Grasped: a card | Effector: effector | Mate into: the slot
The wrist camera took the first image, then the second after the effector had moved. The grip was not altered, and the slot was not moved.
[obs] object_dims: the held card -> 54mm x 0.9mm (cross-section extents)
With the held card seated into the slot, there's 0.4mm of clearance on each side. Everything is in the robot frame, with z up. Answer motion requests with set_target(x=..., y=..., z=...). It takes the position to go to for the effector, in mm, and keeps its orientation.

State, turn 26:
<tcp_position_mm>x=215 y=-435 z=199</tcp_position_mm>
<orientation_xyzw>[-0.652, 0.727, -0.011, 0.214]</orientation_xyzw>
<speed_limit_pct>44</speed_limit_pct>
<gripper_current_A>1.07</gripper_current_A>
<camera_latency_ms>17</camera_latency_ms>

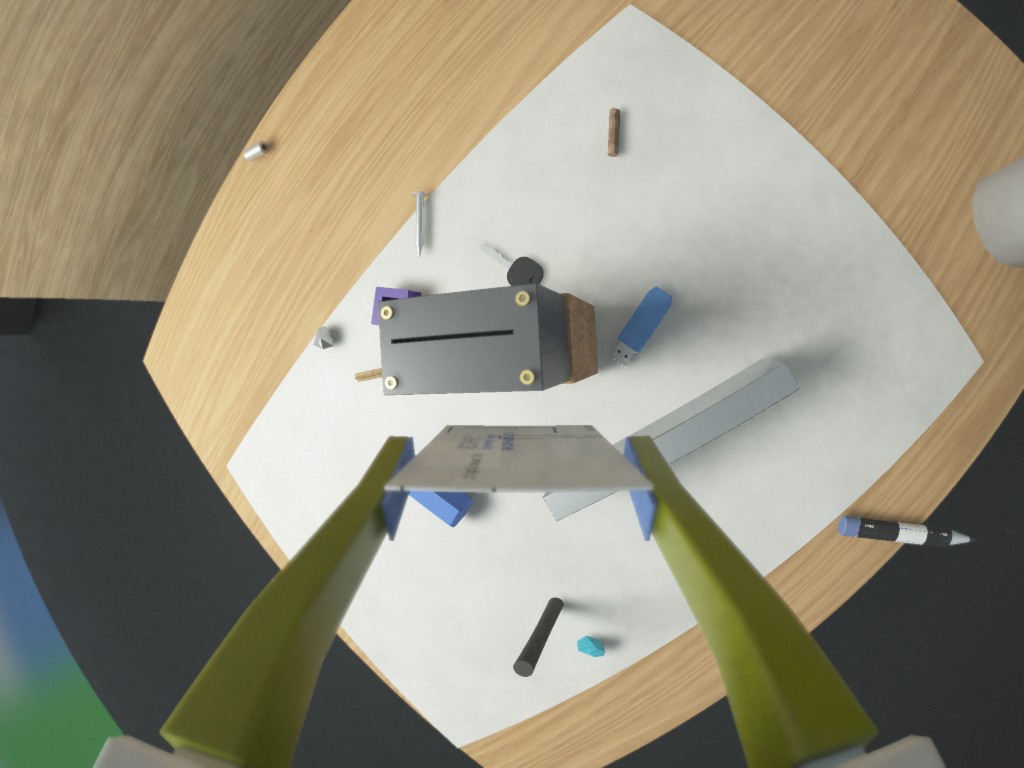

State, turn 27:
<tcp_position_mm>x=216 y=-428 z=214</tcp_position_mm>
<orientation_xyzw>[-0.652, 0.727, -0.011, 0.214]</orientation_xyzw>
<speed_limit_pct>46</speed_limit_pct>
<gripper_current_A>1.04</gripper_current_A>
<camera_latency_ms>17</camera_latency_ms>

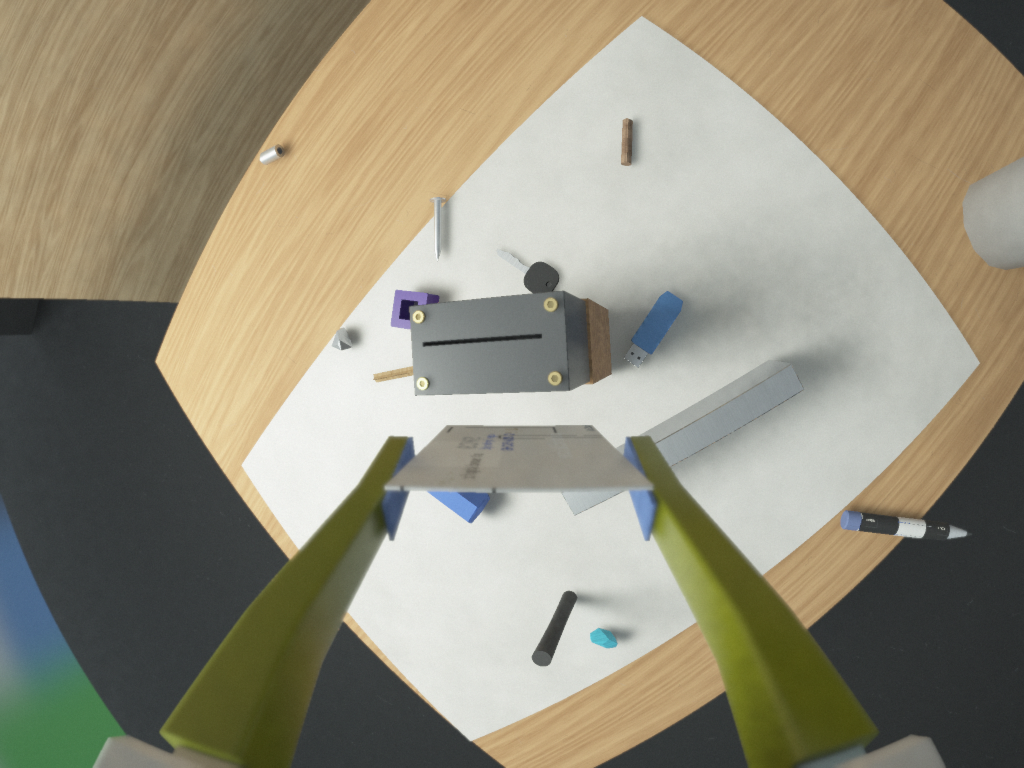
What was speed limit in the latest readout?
46%
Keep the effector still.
set_target(x=216, y=-428, z=214)
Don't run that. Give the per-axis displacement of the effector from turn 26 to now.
x=1 y=7 z=15
